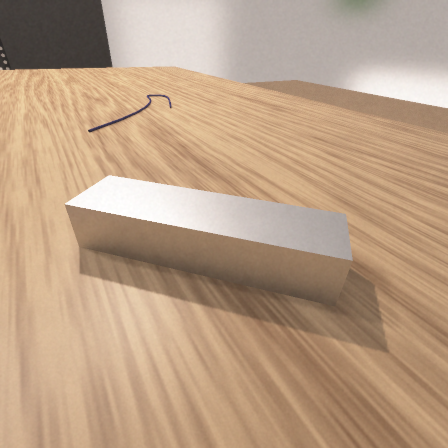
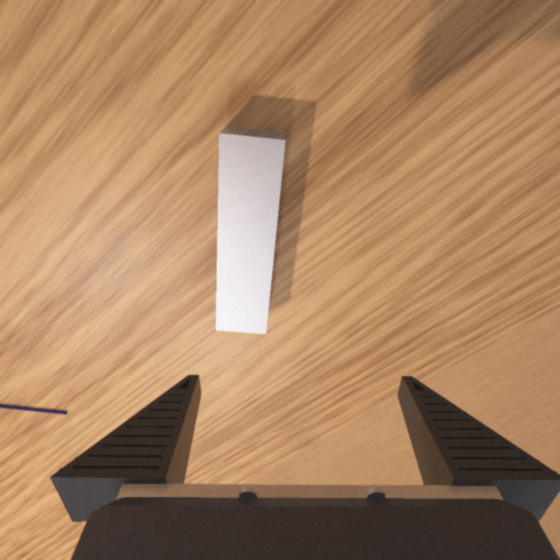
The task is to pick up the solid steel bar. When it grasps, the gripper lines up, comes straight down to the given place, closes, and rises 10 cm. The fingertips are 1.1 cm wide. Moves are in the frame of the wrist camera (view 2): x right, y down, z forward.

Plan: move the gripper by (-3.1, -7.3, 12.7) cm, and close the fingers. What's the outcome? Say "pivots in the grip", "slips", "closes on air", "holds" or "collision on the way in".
holds

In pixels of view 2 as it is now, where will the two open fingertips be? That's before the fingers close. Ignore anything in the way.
(196, 239) and (303, 240)

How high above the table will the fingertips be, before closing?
1.0 cm
